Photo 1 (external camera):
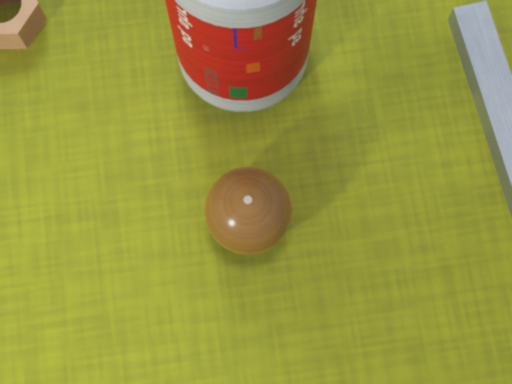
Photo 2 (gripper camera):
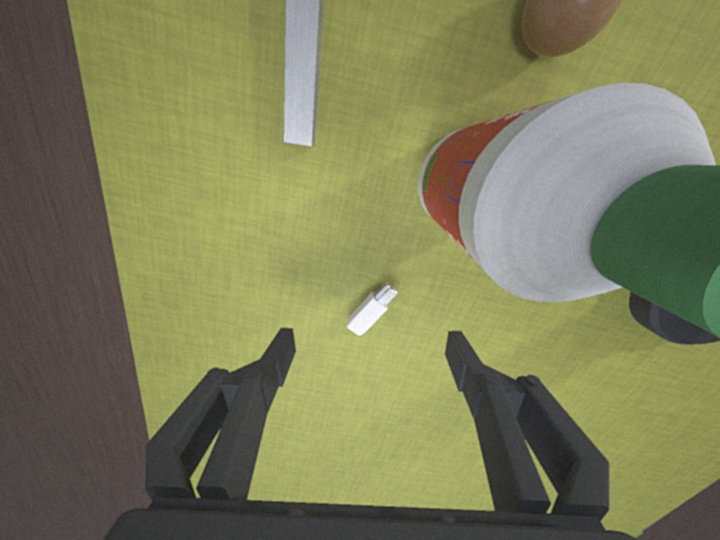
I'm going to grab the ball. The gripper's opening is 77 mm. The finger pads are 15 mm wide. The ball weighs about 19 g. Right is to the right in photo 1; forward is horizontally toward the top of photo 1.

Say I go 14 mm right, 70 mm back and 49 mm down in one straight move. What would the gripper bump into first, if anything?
The bottle
